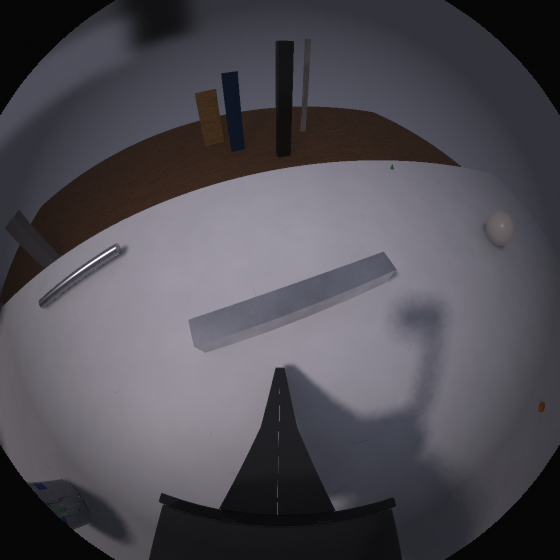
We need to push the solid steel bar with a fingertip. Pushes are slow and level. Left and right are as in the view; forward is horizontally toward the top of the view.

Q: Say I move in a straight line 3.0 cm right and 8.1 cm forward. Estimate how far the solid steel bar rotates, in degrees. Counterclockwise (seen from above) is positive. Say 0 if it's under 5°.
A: 0

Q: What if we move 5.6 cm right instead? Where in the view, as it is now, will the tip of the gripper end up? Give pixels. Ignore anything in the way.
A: (351, 369)
